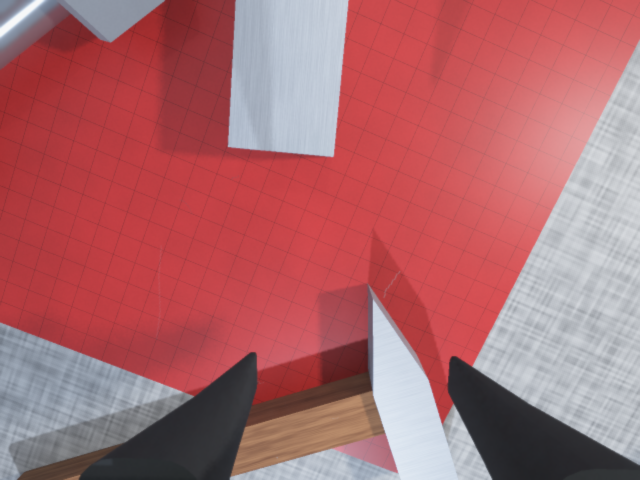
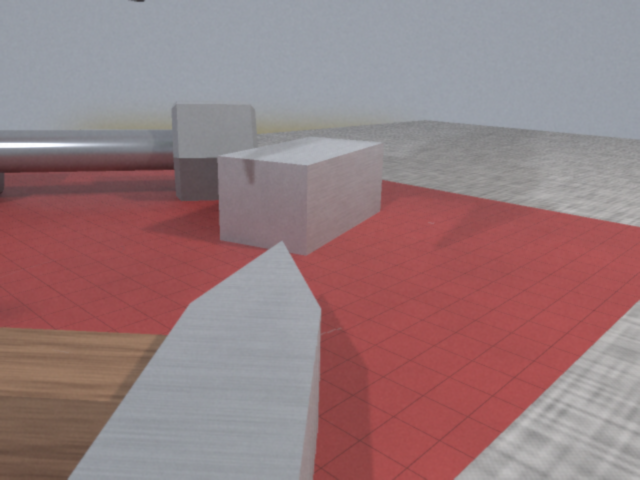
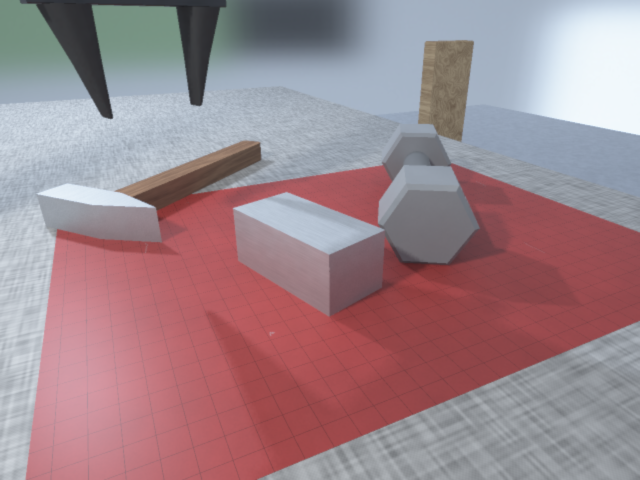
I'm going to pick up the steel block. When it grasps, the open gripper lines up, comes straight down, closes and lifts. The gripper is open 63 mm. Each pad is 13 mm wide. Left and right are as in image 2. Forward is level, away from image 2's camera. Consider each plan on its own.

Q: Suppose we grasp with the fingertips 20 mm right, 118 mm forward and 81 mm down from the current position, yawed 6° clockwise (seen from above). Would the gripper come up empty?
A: No

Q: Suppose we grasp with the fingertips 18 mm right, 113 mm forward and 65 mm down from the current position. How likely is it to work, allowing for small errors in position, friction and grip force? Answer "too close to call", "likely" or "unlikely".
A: likely

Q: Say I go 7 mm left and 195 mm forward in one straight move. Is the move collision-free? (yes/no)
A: yes
